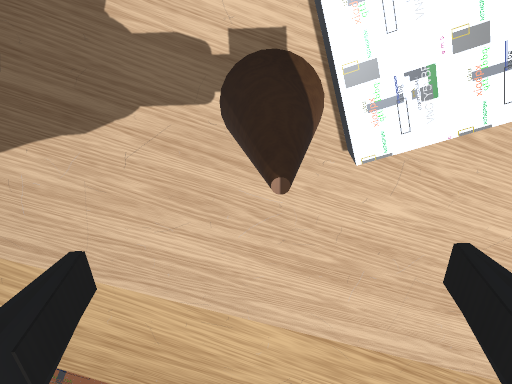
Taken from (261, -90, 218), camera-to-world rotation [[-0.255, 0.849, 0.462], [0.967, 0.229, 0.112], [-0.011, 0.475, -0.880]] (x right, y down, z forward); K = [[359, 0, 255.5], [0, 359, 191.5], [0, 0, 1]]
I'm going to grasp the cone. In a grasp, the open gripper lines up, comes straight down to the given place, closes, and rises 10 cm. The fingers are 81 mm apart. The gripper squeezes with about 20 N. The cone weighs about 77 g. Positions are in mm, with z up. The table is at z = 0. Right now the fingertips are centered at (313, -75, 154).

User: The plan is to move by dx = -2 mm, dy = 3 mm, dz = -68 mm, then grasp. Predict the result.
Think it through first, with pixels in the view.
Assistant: Open fingertips: (171, 152) and (377, 146)
Their height above the table: 86 mm
Way in: clear.
The fingers overlap it by 22 mm from their tips.
Width at the pads: 17 mm
Once gripped, the pads press on it about 15° from head-on.
Weight: about 77 g
Center of mass: (273, 119), 4 mm horizontally from the middle of where it's gripped
The pads can hold that.
Answer: It's held firmly, and lifts cleanly.
